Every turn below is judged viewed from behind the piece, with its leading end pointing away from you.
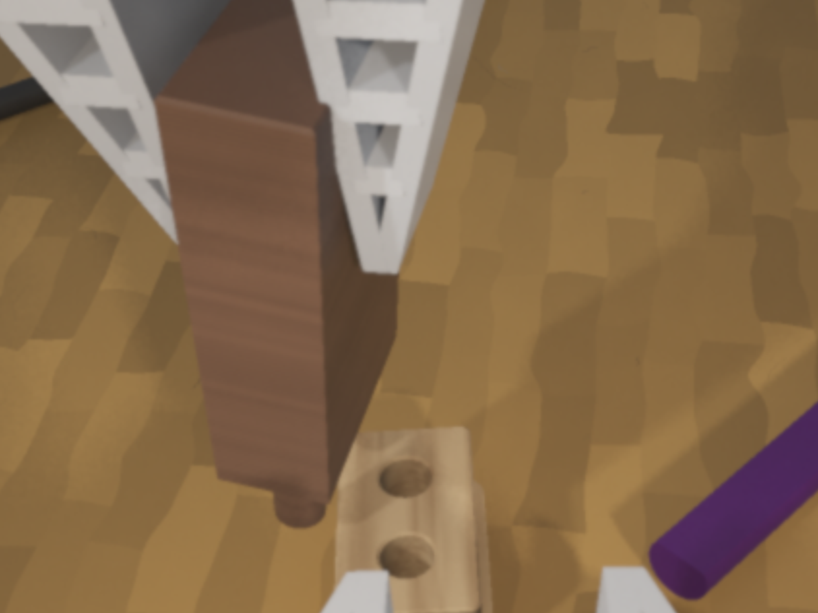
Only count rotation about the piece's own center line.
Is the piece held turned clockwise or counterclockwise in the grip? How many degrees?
0°
